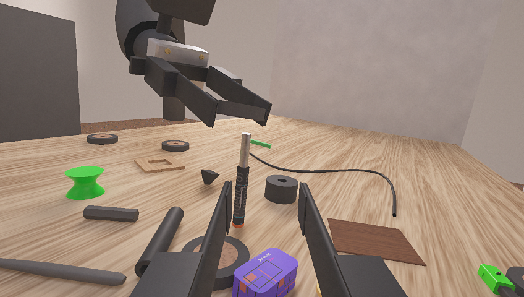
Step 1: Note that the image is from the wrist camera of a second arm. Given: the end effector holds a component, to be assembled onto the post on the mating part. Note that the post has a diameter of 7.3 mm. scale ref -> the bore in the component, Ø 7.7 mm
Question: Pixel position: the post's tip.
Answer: (246, 133)
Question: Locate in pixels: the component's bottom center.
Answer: (233, 116)
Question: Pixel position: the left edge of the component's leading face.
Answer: (203, 111)
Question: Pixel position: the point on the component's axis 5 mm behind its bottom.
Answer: (234, 109)
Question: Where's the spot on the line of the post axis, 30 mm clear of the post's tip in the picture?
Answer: (250, 95)
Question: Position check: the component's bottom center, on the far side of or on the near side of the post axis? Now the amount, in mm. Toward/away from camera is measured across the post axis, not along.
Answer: Hard to tell from this view: somewhere between 21.0 mm to the near side and 3.0 mm to the near side. I'd look again from closer, or from another side.
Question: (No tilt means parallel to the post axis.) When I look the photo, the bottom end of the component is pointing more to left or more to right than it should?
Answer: left
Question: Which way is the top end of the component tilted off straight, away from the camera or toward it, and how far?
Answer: Away from the camera, 7 degrees
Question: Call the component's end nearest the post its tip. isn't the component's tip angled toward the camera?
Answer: yes
